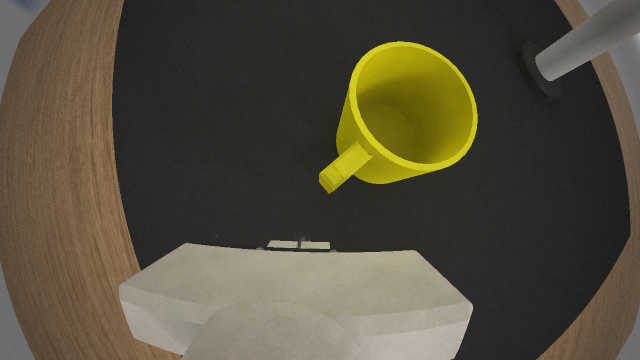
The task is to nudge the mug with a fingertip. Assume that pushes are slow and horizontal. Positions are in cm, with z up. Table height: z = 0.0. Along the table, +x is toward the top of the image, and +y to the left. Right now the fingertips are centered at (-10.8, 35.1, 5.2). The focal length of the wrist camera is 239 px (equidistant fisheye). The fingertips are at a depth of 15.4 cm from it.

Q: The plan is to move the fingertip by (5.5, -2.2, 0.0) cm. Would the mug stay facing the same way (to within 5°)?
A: No.

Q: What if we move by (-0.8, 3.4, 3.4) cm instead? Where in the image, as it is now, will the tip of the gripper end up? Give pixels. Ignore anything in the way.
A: (236, 262)

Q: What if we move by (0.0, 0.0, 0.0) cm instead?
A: (302, 239)
